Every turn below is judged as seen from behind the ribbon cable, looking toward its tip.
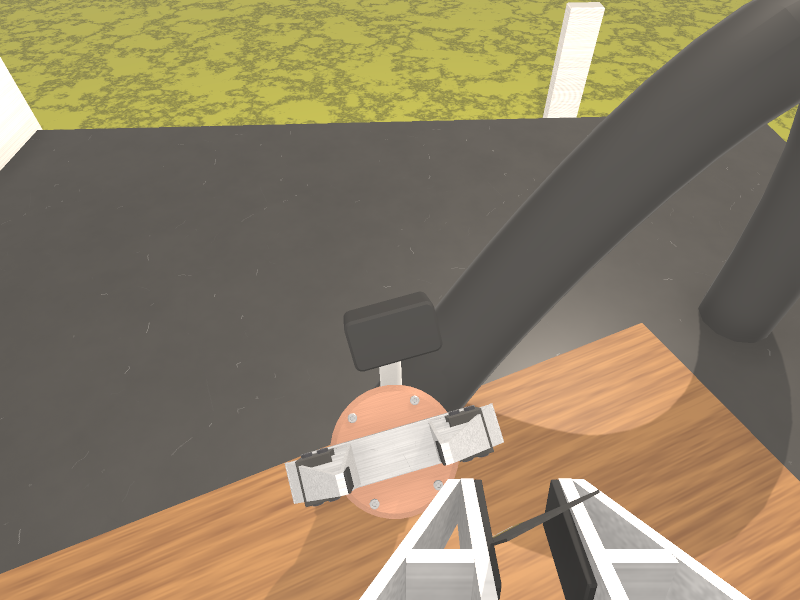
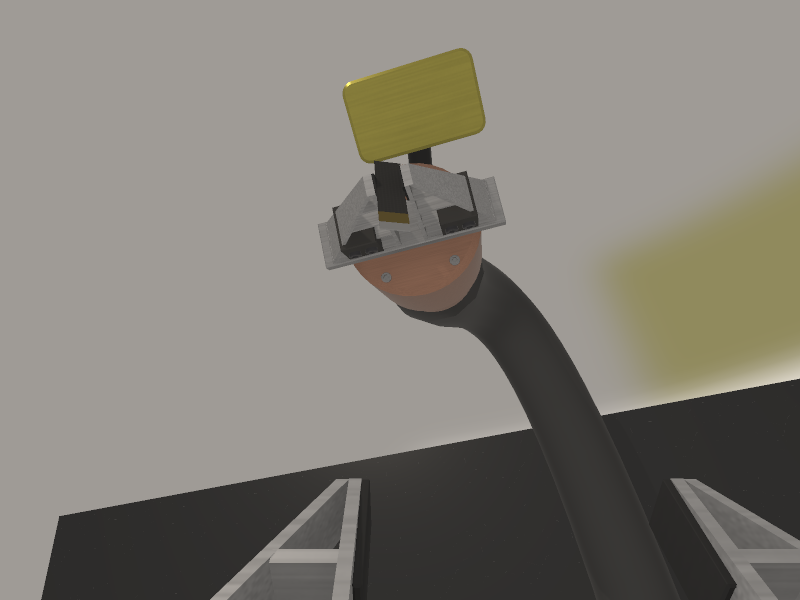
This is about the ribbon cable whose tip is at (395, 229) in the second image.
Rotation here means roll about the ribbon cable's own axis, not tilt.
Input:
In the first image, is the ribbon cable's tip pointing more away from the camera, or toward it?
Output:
away

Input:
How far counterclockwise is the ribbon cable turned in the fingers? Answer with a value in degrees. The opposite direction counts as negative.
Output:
25

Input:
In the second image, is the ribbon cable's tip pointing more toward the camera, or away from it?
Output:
toward
